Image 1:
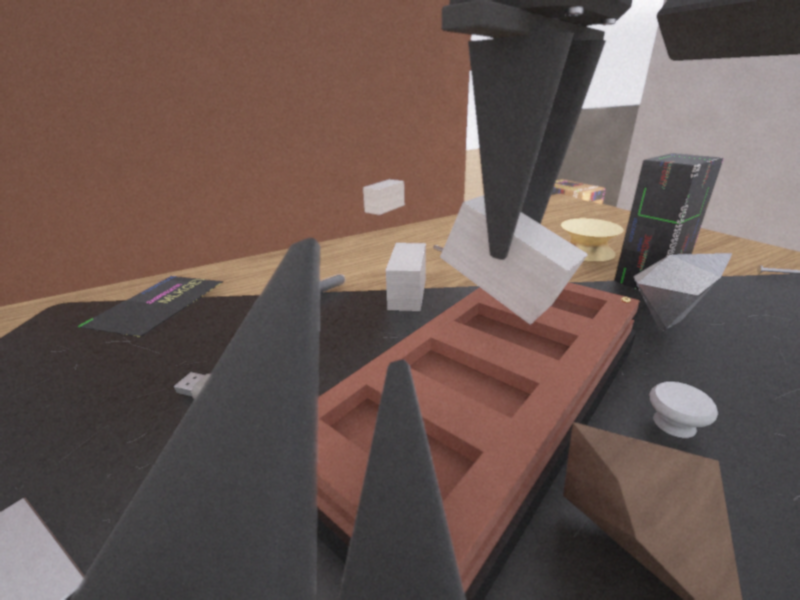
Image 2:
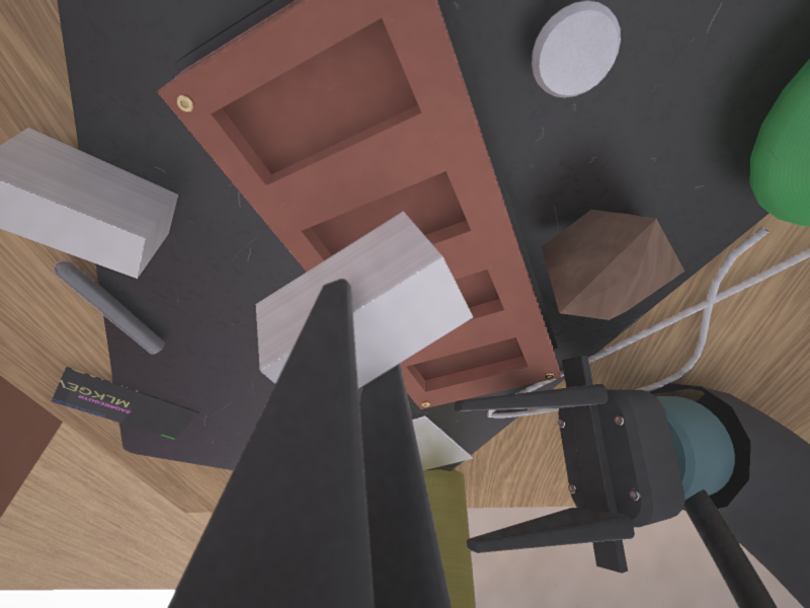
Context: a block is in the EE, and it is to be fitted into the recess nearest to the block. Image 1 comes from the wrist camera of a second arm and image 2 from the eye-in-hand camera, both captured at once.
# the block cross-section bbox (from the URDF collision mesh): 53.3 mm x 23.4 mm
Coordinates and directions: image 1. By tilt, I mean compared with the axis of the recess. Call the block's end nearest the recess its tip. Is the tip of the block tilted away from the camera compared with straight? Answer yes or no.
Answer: yes

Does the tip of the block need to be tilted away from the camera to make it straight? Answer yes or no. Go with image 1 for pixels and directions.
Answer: no

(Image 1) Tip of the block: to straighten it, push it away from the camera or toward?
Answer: Toward

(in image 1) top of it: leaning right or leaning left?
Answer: right

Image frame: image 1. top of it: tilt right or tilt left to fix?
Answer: left

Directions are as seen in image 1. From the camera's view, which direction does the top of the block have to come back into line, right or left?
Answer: Left

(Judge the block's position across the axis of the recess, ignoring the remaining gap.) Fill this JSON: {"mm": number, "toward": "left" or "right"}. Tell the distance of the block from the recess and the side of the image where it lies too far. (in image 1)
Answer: {"mm": 11, "toward": "left"}

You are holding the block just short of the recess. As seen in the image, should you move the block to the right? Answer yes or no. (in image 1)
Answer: Yes

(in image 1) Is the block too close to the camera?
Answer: No.

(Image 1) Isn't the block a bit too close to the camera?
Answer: No
